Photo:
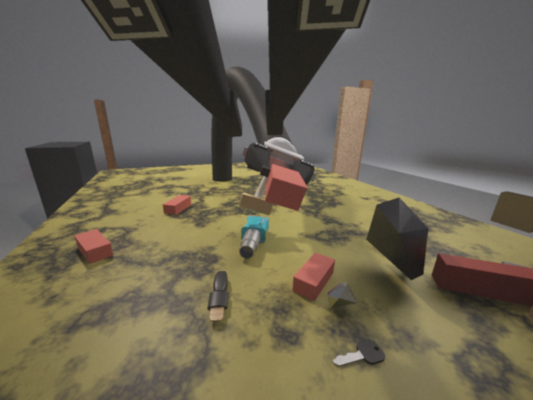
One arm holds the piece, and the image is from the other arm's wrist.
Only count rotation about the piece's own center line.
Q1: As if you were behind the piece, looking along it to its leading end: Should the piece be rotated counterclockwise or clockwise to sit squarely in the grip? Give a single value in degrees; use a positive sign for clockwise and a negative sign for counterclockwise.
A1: -3.1

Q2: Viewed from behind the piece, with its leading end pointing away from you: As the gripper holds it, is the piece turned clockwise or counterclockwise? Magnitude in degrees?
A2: 3.1 degrees clockwise
